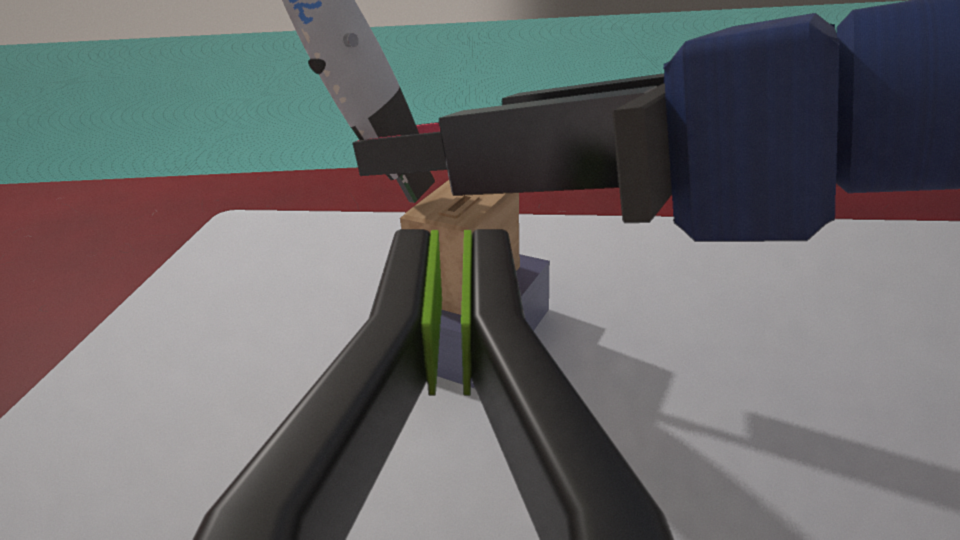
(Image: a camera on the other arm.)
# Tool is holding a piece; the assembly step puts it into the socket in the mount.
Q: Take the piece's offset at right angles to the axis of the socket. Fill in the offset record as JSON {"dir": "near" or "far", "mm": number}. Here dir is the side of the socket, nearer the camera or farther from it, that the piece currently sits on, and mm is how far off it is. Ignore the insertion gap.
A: {"dir": "far", "mm": 7.2}

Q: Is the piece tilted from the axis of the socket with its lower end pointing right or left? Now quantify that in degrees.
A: right, 20 degrees

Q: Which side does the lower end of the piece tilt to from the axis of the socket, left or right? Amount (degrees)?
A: right, 20 degrees

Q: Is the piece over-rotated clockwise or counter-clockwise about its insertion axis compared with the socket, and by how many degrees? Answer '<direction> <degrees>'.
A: clockwise 11

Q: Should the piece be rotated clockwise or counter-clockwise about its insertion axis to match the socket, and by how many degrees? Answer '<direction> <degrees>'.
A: counter-clockwise 11

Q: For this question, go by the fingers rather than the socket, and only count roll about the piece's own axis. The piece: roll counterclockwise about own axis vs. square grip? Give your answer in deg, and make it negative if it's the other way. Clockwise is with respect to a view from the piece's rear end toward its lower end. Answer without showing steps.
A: -16

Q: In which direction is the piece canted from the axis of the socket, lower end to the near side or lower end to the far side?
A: far side

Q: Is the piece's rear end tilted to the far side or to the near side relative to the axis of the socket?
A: near side
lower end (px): [422, 192]
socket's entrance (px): [459, 203]
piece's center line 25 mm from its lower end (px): [390, 133]
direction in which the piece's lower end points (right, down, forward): [0.37, 0.71, 0.61]
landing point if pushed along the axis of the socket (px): [423, 197]
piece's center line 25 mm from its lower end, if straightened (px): [415, 124]
